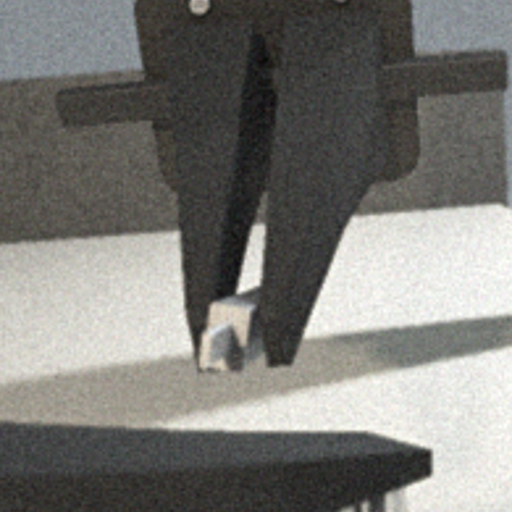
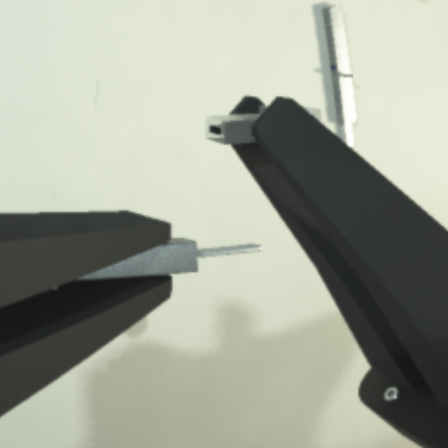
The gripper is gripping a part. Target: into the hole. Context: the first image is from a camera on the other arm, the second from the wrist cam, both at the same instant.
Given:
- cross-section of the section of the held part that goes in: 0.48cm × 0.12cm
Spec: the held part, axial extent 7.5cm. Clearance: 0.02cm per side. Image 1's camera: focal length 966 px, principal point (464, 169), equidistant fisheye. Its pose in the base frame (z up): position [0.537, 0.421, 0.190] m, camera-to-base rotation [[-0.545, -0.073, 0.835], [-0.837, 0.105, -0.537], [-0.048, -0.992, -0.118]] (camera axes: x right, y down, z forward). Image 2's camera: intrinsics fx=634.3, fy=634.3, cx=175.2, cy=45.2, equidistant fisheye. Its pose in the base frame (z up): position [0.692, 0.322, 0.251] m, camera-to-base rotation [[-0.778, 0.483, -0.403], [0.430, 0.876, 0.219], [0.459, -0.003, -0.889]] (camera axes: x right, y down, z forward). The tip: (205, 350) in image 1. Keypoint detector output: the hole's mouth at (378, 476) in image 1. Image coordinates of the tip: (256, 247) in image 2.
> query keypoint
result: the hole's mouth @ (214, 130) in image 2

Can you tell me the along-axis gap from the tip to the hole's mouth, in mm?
0
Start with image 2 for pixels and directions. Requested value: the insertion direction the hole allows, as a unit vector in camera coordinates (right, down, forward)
[0.90, 0.00, 0.43]
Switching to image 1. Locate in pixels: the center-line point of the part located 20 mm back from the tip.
(234, 333)
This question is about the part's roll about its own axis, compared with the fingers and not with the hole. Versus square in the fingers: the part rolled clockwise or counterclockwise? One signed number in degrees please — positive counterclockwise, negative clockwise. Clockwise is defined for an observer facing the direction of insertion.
14
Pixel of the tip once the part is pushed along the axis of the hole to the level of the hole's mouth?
(204, 351)
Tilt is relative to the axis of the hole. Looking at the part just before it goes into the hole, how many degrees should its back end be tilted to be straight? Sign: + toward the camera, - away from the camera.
+7°
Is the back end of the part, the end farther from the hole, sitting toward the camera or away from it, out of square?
Away from it
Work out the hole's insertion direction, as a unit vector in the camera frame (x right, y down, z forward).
[0.07, 0.08, -0.99]
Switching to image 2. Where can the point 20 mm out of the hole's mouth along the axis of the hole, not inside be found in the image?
(126, 135)
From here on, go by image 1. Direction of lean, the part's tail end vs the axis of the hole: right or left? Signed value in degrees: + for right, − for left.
4
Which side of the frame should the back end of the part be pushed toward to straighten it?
Left
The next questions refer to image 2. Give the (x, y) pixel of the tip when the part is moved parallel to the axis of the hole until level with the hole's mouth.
(258, 247)
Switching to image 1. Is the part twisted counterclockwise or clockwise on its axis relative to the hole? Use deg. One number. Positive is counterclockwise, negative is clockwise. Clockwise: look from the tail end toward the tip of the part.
14
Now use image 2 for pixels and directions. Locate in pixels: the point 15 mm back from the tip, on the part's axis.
(182, 254)
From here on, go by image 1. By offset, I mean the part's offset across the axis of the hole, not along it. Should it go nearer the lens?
No
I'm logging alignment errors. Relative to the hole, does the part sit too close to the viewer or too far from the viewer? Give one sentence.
It sits too close to the viewer.
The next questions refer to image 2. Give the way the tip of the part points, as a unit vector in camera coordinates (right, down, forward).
[0.95, 0.02, 0.30]
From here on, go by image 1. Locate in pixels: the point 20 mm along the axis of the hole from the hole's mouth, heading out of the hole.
(380, 425)
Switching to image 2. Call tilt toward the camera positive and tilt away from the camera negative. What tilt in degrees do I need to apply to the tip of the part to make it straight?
-7°
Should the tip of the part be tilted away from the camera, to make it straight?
Yes
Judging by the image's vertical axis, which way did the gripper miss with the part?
Down
